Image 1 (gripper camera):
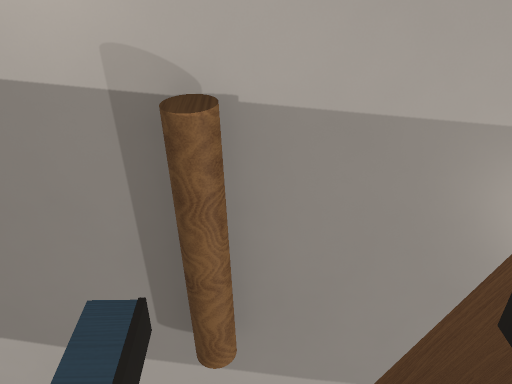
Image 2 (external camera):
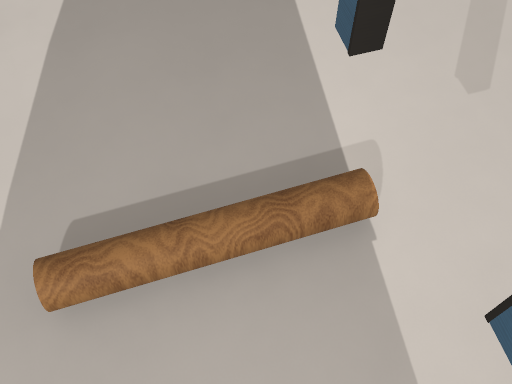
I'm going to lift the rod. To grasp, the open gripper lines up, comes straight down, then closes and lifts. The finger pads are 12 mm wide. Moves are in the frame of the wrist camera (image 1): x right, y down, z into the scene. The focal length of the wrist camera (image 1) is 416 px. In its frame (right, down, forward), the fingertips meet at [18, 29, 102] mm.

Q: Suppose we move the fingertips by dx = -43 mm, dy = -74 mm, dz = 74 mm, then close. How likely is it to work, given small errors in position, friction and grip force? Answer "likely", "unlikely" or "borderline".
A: borderline
